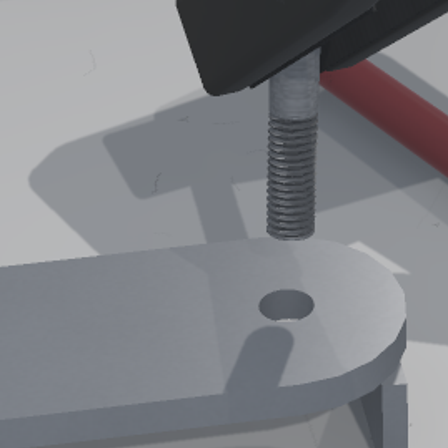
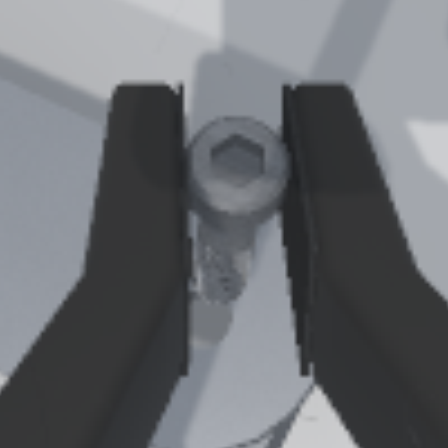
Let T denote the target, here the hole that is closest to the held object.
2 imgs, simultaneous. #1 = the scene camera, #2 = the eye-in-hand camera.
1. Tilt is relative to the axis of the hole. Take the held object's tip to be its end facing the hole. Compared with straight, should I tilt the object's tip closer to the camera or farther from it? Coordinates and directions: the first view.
Farther from the camera.

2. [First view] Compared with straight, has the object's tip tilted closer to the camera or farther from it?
Closer to the camera.

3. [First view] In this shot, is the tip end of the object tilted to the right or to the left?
It's tilted to the left.

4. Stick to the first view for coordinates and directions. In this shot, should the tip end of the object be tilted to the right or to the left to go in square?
It should be tilted to the right.

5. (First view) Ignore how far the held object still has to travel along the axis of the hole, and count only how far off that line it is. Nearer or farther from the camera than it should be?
farther

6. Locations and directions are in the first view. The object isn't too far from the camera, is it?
Yes, it is.

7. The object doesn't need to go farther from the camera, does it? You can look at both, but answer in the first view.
No, it doesn't.

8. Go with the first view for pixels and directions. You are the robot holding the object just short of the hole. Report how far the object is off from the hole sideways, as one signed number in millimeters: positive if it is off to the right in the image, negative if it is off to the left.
+1 mm
